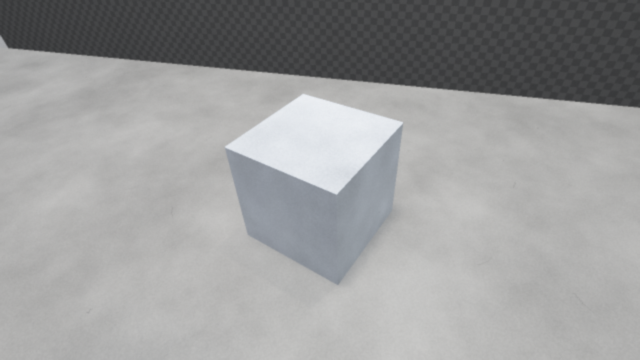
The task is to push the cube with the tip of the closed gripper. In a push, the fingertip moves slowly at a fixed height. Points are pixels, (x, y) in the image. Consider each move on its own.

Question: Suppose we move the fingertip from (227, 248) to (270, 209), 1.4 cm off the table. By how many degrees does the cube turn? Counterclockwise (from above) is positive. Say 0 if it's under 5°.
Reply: -15

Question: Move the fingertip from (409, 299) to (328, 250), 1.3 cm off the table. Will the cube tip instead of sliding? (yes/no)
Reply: no

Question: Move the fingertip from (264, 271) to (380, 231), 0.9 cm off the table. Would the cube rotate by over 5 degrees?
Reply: Yes.
